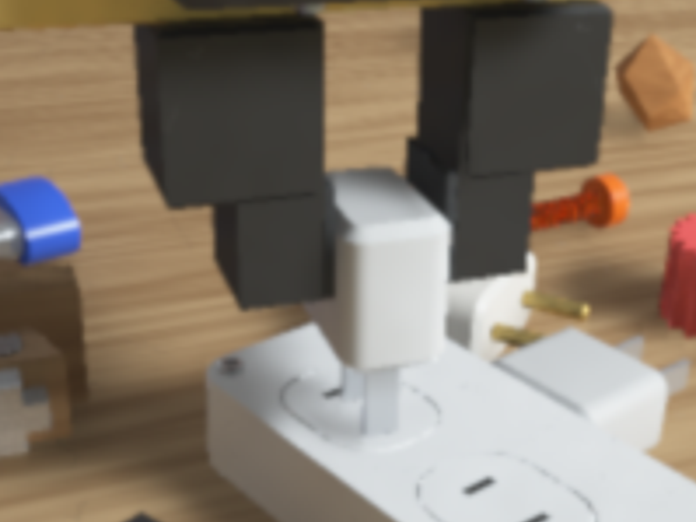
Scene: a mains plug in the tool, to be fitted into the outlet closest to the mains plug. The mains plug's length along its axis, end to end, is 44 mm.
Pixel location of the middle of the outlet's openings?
[359, 405]

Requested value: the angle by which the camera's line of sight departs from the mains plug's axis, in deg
58

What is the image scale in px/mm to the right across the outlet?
5.3

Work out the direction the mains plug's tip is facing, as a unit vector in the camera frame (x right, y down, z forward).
[-0.03, 0.89, 0.46]

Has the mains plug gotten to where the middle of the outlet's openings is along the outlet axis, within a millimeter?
yes

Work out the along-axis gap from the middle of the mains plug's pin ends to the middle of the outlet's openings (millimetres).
0.7

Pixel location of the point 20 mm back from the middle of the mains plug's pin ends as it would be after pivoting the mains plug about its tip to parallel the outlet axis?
[373, 319]

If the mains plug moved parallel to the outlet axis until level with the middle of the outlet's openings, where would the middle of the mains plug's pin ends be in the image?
[368, 419]

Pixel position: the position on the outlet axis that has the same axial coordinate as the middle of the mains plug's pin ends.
[360, 401]

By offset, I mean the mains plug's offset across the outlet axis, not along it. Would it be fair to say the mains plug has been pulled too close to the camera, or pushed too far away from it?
pulled

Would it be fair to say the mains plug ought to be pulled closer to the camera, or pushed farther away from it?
pushed

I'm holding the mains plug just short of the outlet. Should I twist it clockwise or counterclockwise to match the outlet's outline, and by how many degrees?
Counterclockwise, 21 degrees.

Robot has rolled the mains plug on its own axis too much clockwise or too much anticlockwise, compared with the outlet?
clockwise

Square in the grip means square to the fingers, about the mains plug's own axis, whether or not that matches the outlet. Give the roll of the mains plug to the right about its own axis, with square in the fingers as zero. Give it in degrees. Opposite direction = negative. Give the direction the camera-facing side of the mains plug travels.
0

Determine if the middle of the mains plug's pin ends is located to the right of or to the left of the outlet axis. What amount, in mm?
1.8 mm right

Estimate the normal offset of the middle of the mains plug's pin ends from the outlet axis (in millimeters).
5.0
